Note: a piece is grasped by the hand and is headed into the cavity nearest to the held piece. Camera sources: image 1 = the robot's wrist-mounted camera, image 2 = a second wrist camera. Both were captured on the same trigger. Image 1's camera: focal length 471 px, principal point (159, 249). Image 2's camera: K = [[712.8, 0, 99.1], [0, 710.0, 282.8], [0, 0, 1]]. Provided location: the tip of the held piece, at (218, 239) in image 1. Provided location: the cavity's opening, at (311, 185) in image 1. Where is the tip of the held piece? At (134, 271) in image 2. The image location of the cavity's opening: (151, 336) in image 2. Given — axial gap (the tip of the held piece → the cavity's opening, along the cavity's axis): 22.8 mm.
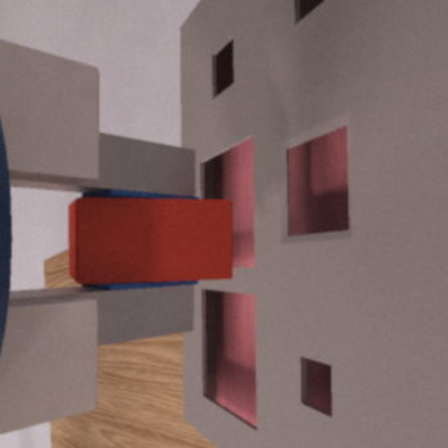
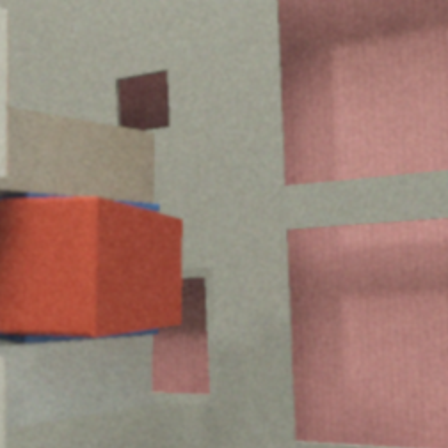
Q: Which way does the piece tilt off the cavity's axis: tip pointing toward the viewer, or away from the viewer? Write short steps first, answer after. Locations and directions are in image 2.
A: Tip at (134, 271)
30 mm back along its center line: (54, 267)
If it were straight, that would be at (46, 270)
The difference has a component of 8.3 px toward the viewer
At about 6.09 px/mm, that's 8.3 / 6.09 = 1.4 mm
Its rear end leans asin(1.4 / 30) = 3° that way, so its tip points away from the viewer
Final answer: Away
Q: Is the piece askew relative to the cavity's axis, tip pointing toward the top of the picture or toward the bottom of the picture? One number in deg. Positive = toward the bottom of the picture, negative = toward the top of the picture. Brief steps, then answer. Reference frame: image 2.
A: Tip at (134, 271)
30 mm back along its center line: (54, 267)
If it were straight, that would be at (46, 270)
The difference has a component of 2.5 px toward the top of the picture
At about 7.05 px/mm, that's 2.5 / 7.05 = 0.4 mm
Its rear end leans asin(0.4 / 30) = 1° that way, so its tip points toward the bottom of the picture
Final answer: 1
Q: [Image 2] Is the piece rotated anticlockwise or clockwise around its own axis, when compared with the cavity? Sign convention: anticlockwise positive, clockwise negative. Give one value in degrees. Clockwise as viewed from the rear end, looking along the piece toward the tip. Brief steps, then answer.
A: Across its tip, its midline runs from (133, 318) to (135, 223)
Matched to the cavity, that would run from (135, 318) to (132, 223)
So it's rolled about 3° clockwise
Final answer: -3
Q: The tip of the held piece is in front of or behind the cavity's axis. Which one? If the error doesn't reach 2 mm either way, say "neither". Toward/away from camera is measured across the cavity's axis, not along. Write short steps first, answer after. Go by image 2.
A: Image 2: tip at (134, 271), cavity at (151, 336)
Image 1: tip at (218, 239), cavity at (311, 185)
Let g be the gap along the axis, d the offset away from image 2's camera, and s the offset downward in image 2
s ≈ -12.9 mm
In image 2 it looks 0.6 mm out along the axis: 0.4 g + 0.91 d + 0.1 s = 0.6
In image 1 it looks 20.9 mm out along the axis: 0.81 g - 0.56 d + 0.16 s = 20.9
Solving: g = 22.8 mm, d = -8.0 mm
Final answer: In front
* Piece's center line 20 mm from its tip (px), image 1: (139, 240)
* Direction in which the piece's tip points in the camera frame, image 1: [0.96, -0.01, 0.27]
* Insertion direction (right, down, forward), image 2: [0.46, -0.01, 0.89]
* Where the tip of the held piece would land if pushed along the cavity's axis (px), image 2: (179, 271)
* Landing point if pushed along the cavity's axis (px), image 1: (296, 240)
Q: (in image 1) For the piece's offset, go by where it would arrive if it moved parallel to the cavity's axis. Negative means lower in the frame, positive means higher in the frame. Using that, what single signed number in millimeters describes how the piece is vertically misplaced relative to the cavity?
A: -14.3 mm
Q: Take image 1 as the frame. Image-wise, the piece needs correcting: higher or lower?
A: Higher
